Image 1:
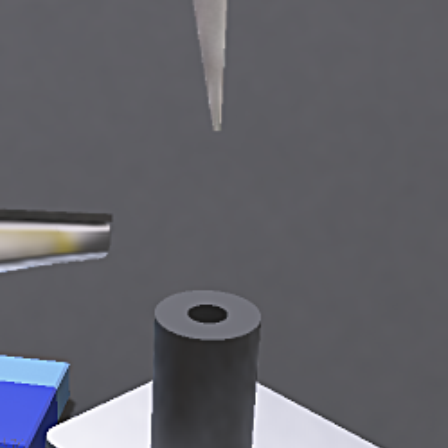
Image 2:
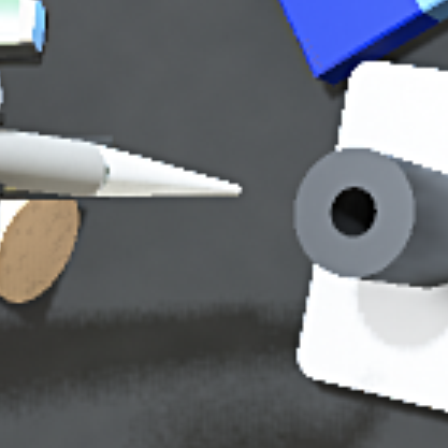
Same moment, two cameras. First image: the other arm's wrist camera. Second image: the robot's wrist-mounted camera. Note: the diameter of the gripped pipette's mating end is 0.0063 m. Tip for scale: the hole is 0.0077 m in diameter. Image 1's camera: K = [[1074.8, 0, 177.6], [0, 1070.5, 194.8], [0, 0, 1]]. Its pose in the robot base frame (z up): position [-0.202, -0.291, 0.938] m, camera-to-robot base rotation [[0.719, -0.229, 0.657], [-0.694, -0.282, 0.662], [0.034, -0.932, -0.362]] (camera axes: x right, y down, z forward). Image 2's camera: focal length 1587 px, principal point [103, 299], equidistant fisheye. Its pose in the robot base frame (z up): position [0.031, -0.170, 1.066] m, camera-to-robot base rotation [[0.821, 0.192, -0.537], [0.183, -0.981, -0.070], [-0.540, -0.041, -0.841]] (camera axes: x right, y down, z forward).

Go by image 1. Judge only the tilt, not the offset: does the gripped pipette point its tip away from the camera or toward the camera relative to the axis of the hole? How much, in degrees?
9° away

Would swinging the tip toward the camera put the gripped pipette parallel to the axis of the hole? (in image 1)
Yes

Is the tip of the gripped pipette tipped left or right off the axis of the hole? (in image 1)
Right

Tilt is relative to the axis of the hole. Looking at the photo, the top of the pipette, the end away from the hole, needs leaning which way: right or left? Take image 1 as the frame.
right
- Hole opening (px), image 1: [207, 313]
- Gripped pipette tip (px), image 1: [216, 129]
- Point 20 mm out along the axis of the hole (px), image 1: [212, 216]
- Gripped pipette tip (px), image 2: [237, 190]
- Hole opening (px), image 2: [353, 212]
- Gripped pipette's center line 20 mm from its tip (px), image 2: [136, 176]
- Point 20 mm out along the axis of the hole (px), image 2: [296, 199]
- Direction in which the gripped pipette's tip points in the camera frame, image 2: [0.68, 0.03, 0.73]
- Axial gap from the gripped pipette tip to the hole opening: 37 mm
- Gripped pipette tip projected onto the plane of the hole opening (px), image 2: [349, 214]
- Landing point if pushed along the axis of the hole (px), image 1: [207, 315]
